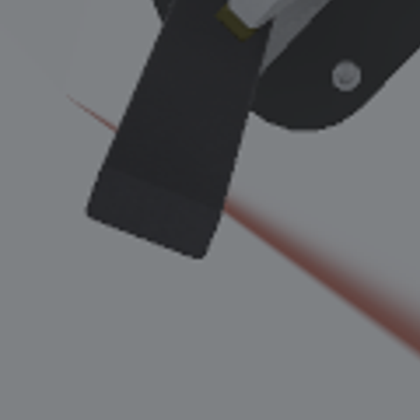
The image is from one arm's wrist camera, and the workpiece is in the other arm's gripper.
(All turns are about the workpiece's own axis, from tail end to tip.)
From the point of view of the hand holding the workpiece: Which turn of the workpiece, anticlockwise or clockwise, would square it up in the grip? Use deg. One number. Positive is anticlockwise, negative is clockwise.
19
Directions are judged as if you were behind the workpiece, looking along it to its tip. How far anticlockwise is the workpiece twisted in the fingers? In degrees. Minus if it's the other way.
-19
